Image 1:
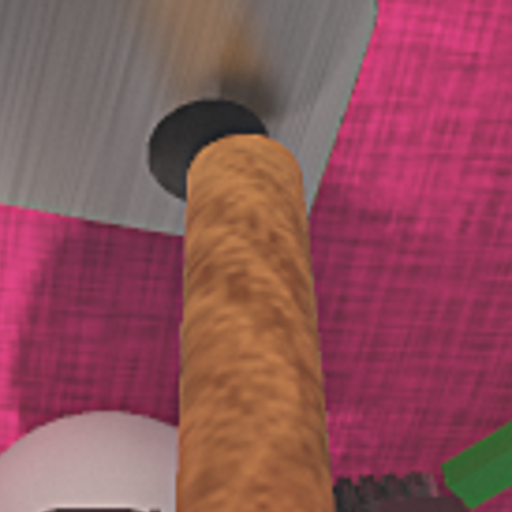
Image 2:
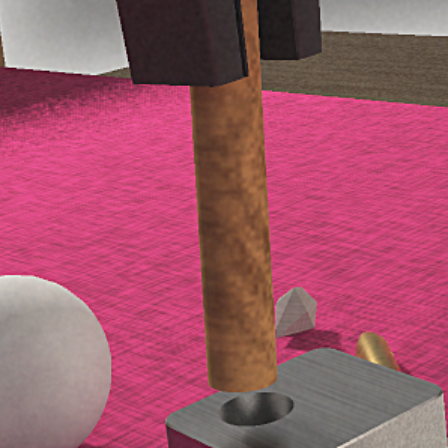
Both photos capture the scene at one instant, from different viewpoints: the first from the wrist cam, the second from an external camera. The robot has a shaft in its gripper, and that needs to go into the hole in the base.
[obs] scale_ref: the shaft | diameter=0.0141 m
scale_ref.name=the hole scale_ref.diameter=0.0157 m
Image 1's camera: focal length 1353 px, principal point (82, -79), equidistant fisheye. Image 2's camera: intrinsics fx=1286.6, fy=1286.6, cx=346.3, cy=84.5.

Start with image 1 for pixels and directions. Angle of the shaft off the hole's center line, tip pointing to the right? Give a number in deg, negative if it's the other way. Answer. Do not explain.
5
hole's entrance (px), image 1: (209, 152)
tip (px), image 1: (244, 183)
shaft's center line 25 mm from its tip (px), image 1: (249, 313)
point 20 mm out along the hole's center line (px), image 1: (223, 246)
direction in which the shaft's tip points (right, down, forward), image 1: [0.08, -0.38, 0.92]
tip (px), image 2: (242, 379)
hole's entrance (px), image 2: (256, 408)
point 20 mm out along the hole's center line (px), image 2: (245, 317)
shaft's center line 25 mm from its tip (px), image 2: (235, 259)
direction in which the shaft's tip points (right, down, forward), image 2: [0.05, 0.99, 0.13]
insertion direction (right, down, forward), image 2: [0.09, 0.98, 0.20]
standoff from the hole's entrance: 8 mm
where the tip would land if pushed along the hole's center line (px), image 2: (247, 416)
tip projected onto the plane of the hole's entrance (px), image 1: (238, 148)
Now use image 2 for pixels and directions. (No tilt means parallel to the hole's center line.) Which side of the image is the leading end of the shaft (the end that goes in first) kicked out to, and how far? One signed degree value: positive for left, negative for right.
3°
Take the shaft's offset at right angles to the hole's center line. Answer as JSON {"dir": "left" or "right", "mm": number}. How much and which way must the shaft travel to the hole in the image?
{"dir": "right", "mm": 2}
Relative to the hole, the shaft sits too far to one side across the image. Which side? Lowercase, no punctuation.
left
